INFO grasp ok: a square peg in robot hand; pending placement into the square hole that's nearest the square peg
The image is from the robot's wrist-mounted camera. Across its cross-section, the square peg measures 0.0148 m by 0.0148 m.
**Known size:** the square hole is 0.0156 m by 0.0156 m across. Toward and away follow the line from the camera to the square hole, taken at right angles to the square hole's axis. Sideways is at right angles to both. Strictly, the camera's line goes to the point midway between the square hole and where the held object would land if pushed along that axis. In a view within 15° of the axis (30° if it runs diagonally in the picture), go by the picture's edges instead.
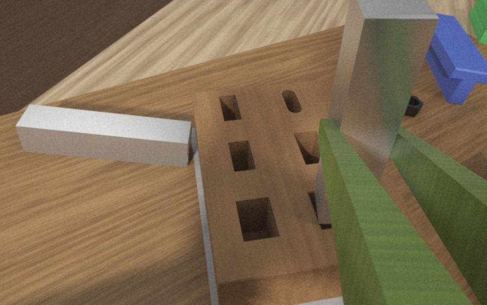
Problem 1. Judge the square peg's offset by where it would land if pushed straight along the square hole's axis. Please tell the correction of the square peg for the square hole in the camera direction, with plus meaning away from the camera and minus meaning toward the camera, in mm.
+0.7 mm
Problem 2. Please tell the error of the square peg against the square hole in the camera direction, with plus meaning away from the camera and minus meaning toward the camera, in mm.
-0.7 mm
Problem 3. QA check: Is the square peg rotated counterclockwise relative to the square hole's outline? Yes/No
No
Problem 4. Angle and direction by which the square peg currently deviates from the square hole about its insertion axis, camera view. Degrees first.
11.3° clockwise
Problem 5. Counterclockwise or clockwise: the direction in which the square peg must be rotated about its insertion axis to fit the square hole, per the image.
counterclockwise
